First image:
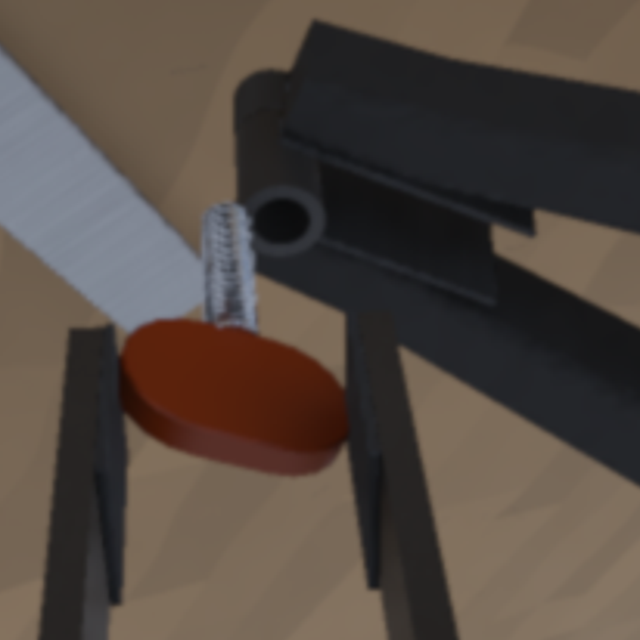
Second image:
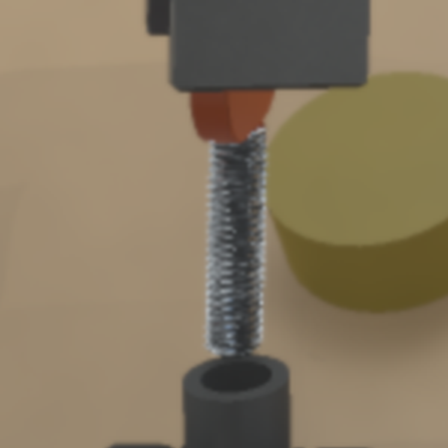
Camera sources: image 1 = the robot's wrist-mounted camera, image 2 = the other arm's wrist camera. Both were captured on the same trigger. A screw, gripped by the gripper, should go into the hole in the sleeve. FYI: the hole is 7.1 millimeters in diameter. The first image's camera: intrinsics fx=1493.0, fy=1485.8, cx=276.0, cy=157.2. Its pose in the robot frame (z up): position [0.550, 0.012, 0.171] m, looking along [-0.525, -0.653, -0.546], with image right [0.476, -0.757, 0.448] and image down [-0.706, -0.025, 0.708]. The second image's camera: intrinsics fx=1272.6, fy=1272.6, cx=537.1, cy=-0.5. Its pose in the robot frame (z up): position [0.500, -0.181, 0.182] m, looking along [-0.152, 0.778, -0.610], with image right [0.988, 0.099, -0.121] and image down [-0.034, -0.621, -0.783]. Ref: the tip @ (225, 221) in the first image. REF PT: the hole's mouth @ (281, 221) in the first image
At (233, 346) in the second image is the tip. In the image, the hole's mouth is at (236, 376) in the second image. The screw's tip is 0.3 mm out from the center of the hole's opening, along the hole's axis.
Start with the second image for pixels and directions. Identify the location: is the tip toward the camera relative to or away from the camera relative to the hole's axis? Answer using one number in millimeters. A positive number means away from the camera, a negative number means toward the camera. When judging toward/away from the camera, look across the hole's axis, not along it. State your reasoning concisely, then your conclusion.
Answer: The second image: tip at (233, 346), hole at (236, 376)
The first image: tip at (225, 221), hole at (281, 221)
Let g be the gap along the axis, d the offset away from the second image's camera, and s the offset to the right in the second image
s ≈ -0.2 mm
In the second image it looks 3.1 mm out along the axis: 0.91 g + 0.42 d = 3.1
In the first image it looks -6.8 mm across the axis (right is positive): -0.98 d + 0.18 s = -6.8
Solving: g = 0.2 mm, d = 6.9 mm
Final answer: 6.9
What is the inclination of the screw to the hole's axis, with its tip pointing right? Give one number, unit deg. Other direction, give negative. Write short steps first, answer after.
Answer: Tip at (233, 346)
20 mm back along its center line: (237, 163)
If it were straight, that would be at (229, 163)
The difference has a component of 8.5 px right
At about 9.92 px/mm, that's 8.5 / 9.92 = 0.9 mm
Its back end leans asin(0.9 / 20) = 3° that way, so its tip points left
Final answer: -3
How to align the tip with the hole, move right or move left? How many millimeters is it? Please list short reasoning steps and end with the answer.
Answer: Tip at (233, 346), hole at (236, 376)
Gap along the axis ≈ 0.3 mm
Pushed straight in, it lands at (233, 348)
Its miss has a component of 2.2 px left
Scale that way ≈ 9.95 px/mm
Offset = 2.2 / 9.95 = 0.2 mm
Final answer: Right, 0.2 mm
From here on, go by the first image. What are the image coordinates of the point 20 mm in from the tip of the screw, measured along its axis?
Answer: (230, 320)
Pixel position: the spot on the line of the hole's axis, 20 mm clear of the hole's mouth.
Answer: (291, 326)
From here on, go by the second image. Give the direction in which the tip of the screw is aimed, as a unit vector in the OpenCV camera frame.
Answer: [-0.06, 0.99, 0.15]
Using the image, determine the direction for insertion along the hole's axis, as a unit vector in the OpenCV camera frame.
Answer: [-0.02, 0.99, 0.16]
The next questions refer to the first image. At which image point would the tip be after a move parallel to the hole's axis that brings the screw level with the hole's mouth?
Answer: (225, 219)
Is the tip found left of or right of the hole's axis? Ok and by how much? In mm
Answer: Left, 6.8 mm
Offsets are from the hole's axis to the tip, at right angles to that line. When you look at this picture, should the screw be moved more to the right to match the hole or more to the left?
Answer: right
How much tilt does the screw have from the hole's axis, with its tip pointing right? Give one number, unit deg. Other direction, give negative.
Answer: -1
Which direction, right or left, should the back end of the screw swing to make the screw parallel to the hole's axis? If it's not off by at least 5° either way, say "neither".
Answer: neither
